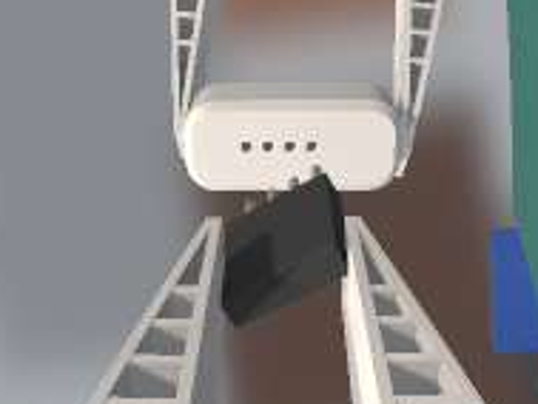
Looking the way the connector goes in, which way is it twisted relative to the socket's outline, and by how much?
Counterclockwise, 30°

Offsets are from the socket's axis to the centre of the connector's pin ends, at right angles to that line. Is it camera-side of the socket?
Yes.

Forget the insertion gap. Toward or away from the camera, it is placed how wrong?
Too much toward the camera

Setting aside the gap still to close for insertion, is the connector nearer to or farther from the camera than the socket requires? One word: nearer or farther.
nearer

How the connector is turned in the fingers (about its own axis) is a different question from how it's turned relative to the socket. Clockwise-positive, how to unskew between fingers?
+30°

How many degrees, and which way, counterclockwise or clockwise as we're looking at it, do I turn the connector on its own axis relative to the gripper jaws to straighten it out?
30 degrees clockwise

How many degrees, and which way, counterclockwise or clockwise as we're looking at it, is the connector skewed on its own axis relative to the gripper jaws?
30 degrees counterclockwise
